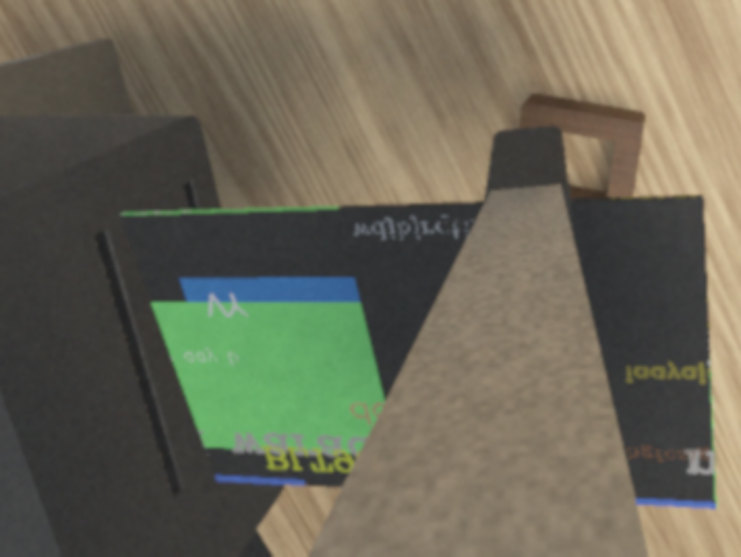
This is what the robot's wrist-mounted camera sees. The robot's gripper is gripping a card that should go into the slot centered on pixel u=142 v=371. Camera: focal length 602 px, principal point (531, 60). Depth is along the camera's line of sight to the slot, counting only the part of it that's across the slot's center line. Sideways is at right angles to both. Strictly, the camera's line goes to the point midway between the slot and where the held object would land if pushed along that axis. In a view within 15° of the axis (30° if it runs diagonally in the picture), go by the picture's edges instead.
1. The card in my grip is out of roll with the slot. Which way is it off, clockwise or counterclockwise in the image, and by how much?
Counterclockwise, by 3.3°.
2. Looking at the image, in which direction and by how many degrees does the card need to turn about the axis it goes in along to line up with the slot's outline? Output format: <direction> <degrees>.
clockwise 3.3
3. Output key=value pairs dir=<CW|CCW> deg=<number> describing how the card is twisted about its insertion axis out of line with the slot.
dir=CCW deg=3.3
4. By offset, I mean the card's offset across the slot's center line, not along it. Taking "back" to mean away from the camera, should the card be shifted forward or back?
back
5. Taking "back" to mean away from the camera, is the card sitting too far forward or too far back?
too far forward
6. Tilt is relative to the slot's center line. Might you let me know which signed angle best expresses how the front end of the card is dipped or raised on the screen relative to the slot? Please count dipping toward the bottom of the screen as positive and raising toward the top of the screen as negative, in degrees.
+5.0°
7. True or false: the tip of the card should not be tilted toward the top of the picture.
False
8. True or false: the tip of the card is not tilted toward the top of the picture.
True
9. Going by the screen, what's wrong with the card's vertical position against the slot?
It's high
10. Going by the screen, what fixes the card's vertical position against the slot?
Bring it lower
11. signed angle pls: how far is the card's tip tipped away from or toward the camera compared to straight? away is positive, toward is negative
-3.3°
